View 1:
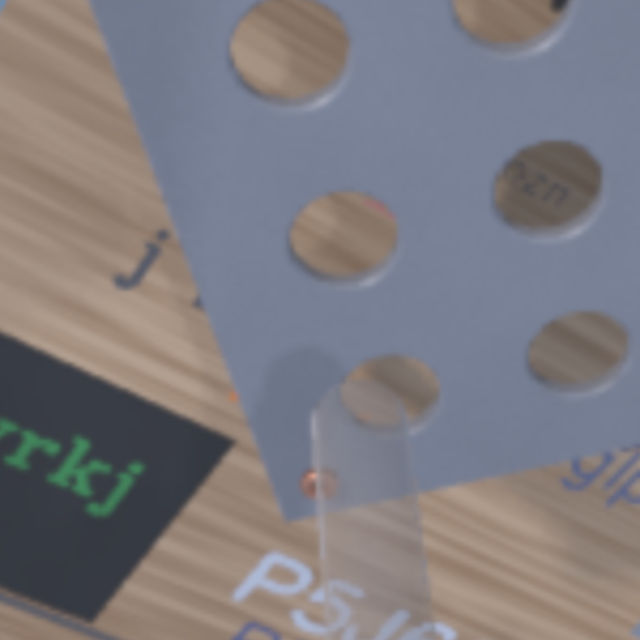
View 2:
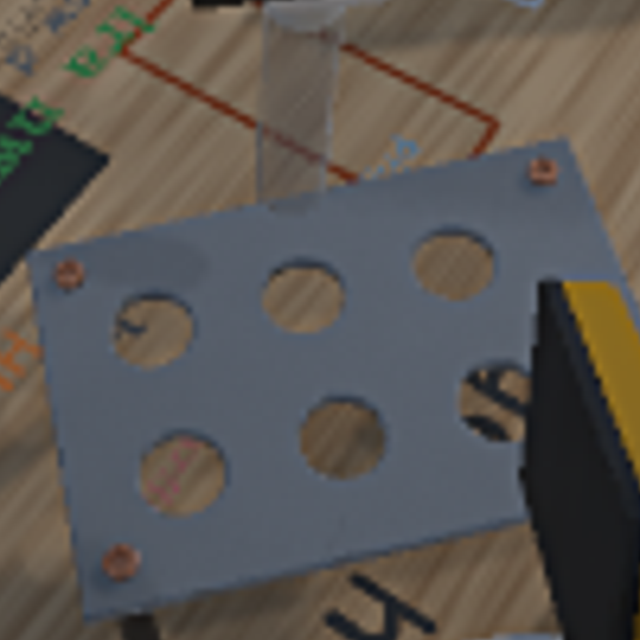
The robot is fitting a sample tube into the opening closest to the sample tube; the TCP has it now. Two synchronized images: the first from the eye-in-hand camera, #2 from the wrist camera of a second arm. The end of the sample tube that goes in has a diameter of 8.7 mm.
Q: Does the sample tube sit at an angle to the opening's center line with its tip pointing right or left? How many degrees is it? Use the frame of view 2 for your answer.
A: 5 degrees left
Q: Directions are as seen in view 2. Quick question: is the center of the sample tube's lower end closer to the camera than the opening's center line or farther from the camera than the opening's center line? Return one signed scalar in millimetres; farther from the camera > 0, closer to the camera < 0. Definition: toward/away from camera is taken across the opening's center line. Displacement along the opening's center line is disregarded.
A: 0
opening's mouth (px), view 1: (345, 241)
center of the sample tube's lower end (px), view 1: (358, 416)
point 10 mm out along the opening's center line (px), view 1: (350, 304)
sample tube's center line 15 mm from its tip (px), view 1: (369, 520)
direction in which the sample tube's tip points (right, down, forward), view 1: [-0.07, -0.72, 0.69]
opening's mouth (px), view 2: (303, 294)
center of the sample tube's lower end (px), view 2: (289, 188)
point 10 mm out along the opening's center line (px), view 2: (300, 255)
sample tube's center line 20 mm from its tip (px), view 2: (297, 91)
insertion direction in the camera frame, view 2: [0.08, 0.66, 0.75]
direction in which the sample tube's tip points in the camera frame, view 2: [0.00, 0.66, 0.75]
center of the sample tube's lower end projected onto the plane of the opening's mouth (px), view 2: (297, 293)
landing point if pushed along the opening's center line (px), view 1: (343, 248)
